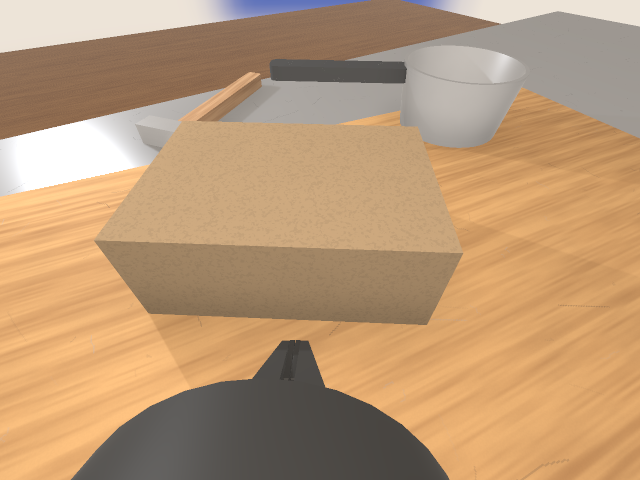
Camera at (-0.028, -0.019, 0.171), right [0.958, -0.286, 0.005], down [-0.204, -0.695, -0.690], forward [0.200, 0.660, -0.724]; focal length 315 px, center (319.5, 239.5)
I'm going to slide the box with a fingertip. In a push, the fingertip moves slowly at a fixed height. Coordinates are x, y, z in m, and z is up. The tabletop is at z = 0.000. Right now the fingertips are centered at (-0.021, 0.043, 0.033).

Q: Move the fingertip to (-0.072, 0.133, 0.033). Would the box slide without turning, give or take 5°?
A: No.

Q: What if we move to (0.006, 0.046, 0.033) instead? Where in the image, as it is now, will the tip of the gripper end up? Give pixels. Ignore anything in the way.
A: (347, 330)

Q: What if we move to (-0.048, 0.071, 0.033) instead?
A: (228, 314)
